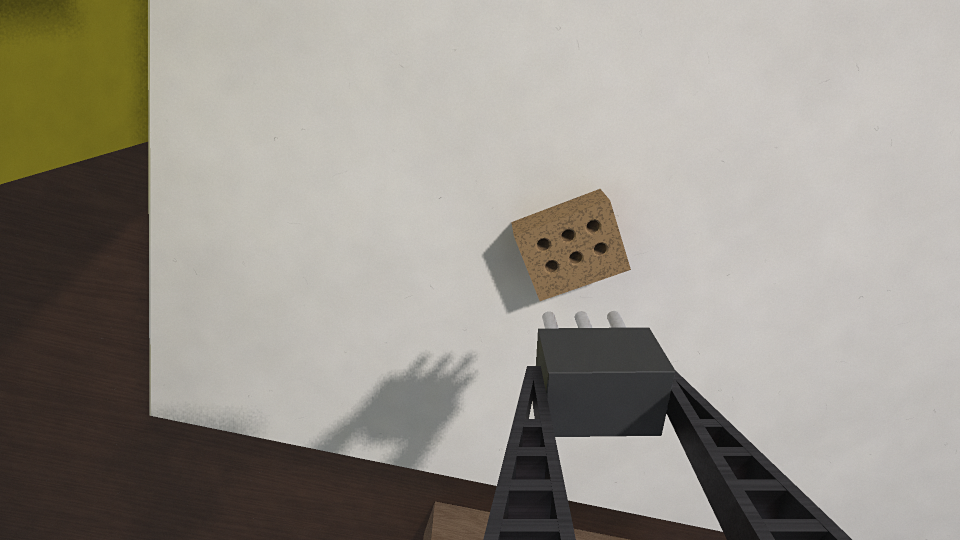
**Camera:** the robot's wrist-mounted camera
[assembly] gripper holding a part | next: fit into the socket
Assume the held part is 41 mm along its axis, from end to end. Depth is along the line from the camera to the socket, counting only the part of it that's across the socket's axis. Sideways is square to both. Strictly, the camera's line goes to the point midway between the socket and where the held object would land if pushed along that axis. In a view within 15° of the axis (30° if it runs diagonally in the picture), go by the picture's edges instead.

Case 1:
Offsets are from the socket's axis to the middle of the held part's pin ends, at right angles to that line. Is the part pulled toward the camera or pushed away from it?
pushed
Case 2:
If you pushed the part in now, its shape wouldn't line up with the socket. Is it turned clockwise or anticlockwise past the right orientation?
It's turned clockwise past it.
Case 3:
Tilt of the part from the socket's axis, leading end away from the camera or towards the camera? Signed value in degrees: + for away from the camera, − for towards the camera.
-2
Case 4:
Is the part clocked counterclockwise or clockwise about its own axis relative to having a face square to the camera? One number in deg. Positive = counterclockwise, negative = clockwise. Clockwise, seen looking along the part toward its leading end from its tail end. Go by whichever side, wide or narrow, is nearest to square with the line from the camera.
-22
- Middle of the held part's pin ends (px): [579, 330]
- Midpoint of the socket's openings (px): [572, 247]
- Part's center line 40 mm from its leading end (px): [606, 402]
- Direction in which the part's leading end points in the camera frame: [-0.02, -0.44, 0.90]
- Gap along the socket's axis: 54.1 mm
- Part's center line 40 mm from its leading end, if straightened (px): [604, 400]
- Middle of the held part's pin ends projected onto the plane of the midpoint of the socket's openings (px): [558, 270]
